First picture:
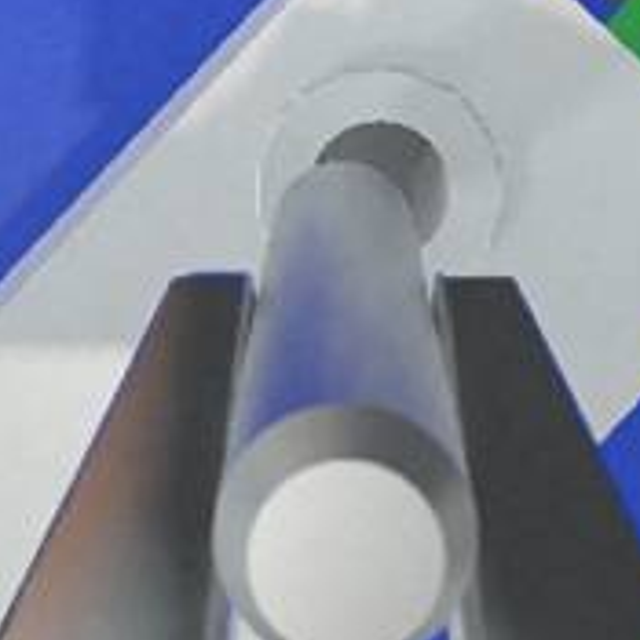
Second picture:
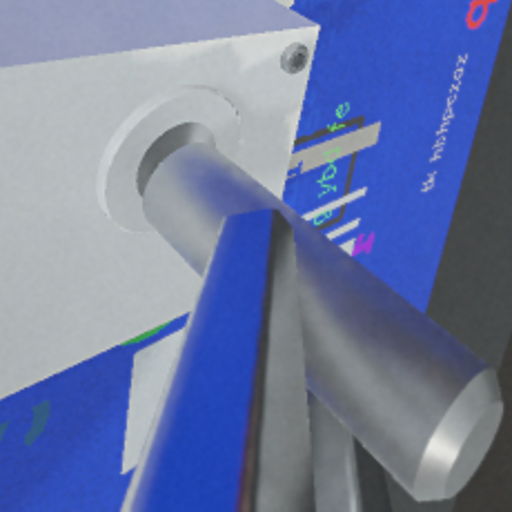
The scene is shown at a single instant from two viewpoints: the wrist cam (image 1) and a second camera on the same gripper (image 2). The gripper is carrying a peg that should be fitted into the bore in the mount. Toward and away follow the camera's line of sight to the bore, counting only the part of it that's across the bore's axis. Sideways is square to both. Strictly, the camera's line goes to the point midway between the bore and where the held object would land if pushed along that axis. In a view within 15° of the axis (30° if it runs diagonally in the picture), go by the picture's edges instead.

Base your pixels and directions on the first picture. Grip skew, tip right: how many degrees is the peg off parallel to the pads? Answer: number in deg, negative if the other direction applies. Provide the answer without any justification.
-0.3

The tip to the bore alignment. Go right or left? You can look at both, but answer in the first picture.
right

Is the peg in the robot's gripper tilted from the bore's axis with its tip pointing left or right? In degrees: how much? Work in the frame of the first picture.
left, 0.3°

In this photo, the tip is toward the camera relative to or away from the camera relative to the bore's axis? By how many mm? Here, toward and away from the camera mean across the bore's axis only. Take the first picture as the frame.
away, 2 mm

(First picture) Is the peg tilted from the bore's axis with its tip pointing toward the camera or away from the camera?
away

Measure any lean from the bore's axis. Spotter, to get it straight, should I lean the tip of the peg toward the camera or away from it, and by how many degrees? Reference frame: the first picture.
Toward the camera, 2.2°
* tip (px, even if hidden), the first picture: (342, 226)
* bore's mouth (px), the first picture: (379, 190)
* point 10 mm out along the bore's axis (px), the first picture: (383, 226)
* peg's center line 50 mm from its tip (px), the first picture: (346, 539)
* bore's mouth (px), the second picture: (177, 163)
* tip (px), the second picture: (176, 178)
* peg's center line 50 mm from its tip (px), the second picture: (460, 435)
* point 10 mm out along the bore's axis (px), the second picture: (213, 198)
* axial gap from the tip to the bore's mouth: 5 mm
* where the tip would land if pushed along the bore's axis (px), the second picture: (157, 160)
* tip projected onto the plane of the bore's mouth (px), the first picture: (342, 207)
